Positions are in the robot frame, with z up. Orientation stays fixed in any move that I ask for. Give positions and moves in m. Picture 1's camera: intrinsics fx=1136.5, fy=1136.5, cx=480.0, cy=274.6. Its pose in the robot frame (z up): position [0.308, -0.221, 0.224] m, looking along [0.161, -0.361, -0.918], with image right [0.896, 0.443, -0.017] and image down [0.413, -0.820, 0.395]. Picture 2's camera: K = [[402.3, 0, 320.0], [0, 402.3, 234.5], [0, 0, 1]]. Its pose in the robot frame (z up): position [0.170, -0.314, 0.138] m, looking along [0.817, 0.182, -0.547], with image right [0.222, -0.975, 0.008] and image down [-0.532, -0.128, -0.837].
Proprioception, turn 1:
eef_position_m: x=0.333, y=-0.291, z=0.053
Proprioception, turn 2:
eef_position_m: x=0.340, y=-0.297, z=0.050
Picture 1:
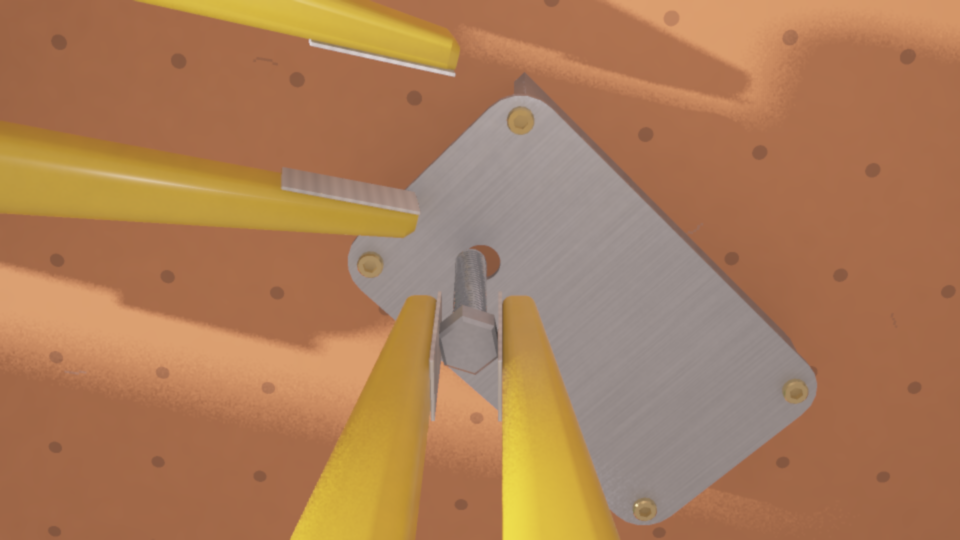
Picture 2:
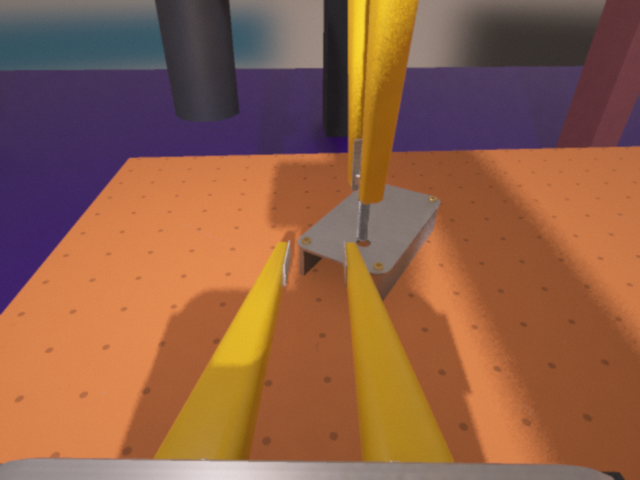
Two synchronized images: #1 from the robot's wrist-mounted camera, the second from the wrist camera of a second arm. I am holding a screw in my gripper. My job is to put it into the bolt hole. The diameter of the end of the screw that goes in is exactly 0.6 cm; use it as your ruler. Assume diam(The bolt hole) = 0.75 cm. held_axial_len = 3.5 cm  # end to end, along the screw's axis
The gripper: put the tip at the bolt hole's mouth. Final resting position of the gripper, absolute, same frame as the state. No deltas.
x=0.342, y=-0.298, z=0.046

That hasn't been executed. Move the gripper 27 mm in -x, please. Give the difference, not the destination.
x=-0.027, y=0.000, z=0.000

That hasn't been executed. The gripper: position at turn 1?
x=0.333, y=-0.291, z=0.053
